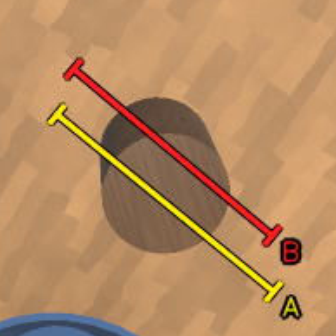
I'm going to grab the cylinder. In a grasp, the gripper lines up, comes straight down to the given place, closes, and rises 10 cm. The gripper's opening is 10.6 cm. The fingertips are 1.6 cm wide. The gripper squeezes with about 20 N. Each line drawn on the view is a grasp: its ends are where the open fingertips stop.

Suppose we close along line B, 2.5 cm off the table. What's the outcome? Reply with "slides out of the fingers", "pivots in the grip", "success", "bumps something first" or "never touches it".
success
